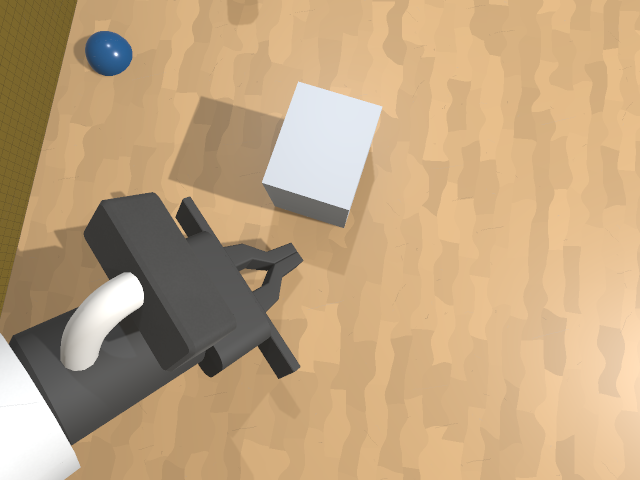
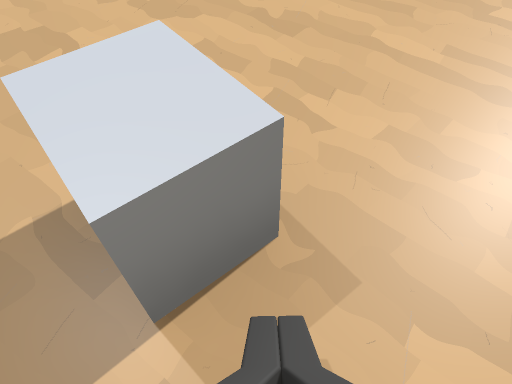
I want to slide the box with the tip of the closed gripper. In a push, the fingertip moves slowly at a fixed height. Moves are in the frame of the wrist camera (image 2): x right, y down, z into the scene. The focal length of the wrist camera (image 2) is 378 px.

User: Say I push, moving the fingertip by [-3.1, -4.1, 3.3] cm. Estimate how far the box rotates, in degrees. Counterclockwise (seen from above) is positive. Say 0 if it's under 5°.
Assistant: 6
